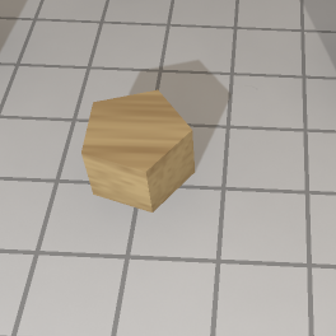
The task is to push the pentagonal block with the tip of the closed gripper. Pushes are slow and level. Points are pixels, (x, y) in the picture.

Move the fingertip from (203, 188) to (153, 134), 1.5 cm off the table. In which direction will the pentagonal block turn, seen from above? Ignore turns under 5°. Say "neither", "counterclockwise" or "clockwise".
counterclockwise
